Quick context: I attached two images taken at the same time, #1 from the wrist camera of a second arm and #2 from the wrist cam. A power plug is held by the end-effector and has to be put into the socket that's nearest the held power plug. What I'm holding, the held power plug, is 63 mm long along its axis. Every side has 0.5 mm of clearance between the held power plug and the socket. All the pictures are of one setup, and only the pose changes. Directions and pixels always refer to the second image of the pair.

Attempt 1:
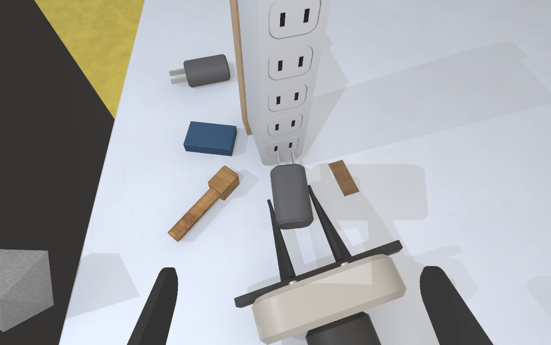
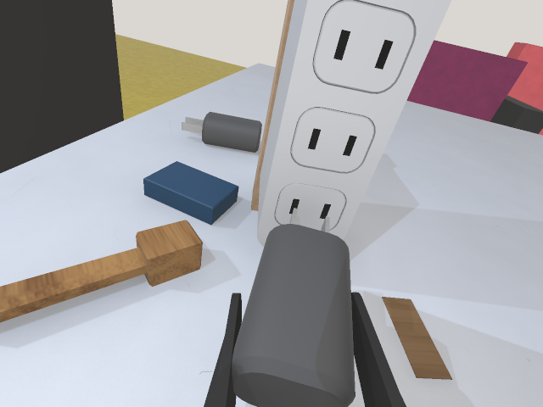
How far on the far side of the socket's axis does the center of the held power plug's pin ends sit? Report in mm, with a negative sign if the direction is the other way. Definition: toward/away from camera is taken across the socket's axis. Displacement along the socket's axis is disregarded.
+2
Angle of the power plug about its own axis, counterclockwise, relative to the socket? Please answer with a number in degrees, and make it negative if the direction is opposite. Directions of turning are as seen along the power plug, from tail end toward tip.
0
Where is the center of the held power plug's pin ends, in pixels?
[309, 217]
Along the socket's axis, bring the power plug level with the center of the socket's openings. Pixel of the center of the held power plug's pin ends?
[308, 213]
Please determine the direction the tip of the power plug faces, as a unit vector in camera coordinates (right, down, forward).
[0.19, -0.58, 0.79]

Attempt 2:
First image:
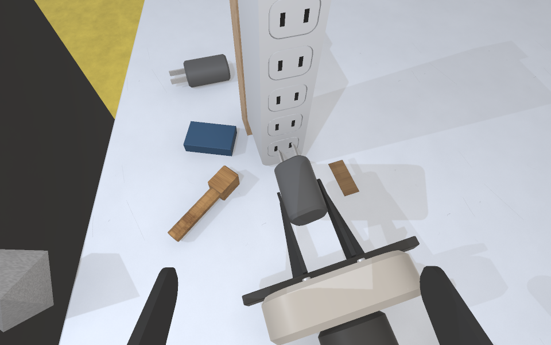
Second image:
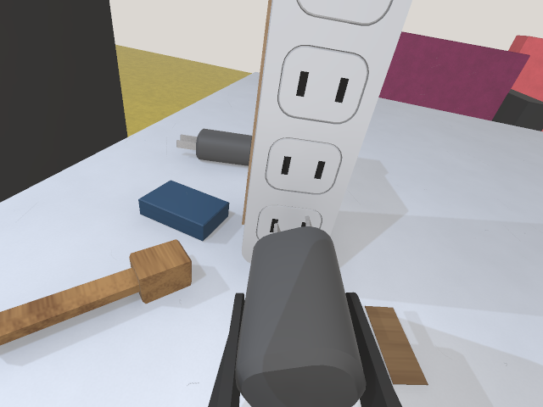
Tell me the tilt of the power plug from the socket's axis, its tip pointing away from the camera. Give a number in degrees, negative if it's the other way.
+5
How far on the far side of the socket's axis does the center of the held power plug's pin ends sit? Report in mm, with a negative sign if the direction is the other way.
-5
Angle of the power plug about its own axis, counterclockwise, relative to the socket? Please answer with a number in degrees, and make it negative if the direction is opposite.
+26
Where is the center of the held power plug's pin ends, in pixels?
[293, 225]
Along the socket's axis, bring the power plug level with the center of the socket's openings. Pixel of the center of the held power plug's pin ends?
[292, 218]
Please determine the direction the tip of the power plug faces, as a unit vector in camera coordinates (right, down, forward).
[0.05, -0.49, 0.87]

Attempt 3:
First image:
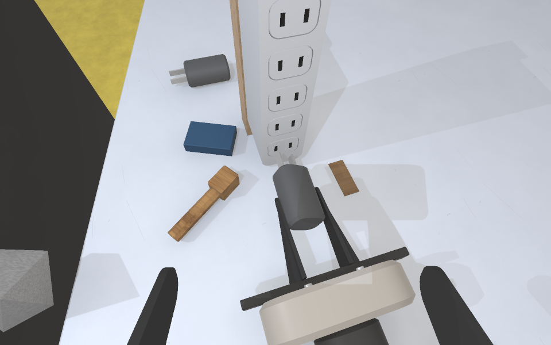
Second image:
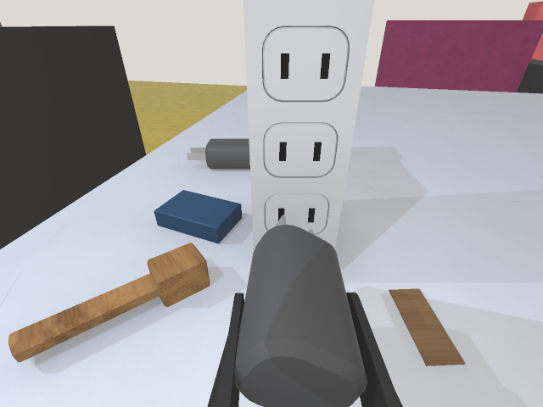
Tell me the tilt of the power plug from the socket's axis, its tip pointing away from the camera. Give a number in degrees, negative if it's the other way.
+5
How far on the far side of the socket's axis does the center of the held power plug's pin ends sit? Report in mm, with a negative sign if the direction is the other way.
+1
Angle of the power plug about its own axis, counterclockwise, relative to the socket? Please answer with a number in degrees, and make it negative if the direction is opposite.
-29
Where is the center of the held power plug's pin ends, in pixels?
[293, 228]
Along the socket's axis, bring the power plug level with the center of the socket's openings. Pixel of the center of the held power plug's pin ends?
[292, 218]
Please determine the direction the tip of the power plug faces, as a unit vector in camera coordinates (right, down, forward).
[0.05, -0.47, 0.88]

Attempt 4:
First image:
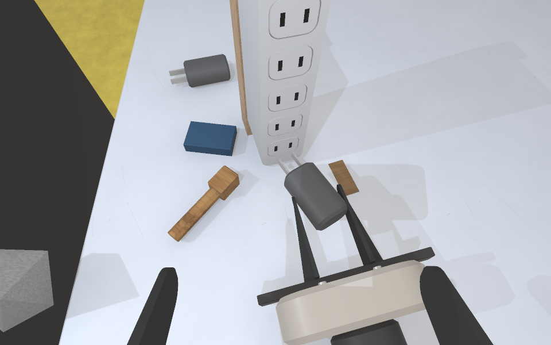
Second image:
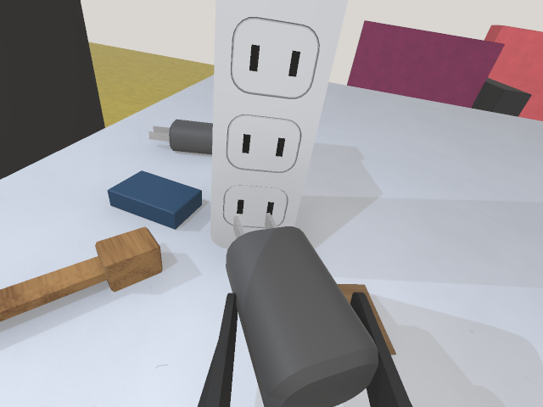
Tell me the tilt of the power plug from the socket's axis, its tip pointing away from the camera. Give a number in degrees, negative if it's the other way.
-1
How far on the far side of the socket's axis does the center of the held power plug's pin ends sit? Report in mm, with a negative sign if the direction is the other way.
-2
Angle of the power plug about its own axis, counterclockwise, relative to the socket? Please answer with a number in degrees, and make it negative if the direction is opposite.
+1
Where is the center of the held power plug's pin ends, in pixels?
[251, 220]
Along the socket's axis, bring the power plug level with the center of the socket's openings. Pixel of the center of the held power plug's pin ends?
[251, 203]
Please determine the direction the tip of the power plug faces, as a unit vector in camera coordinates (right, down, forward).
[-0.33, -0.56, 0.76]
